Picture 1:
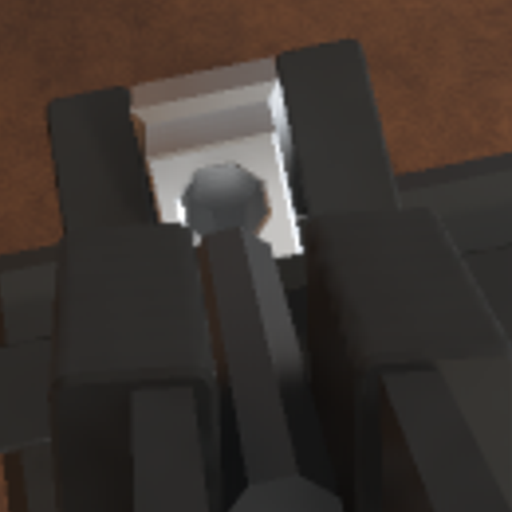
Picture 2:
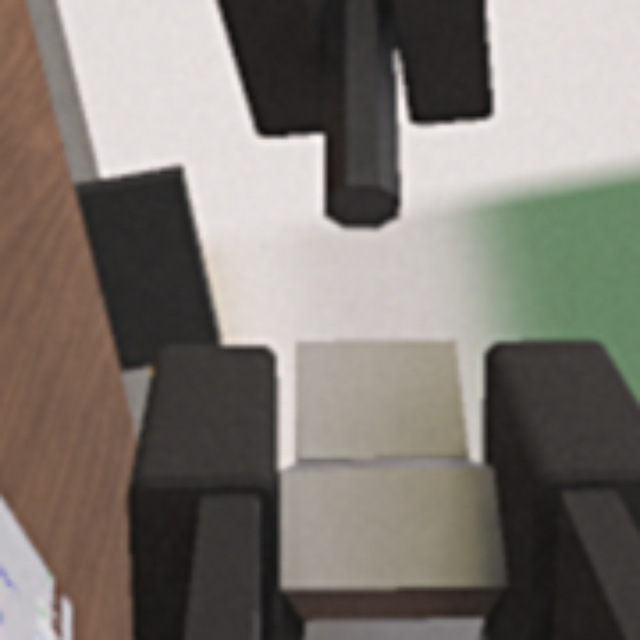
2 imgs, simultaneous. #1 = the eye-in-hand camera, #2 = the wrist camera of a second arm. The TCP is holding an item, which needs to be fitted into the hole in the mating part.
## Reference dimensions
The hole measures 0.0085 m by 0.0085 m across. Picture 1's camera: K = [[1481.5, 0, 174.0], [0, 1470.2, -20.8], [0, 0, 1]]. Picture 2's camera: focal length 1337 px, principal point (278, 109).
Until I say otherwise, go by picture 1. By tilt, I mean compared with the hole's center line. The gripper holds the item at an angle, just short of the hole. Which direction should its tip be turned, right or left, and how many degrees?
Right, 3 degrees
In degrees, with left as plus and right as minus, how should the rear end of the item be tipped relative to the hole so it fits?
+3°
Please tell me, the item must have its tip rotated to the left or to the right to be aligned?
To the right.
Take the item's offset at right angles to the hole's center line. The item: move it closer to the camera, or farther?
Farther
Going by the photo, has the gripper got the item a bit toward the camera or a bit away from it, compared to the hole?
A bit toward the camera, 2.1 mm.
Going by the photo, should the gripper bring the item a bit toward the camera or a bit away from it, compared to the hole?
A bit away from the camera, 2.1 mm.
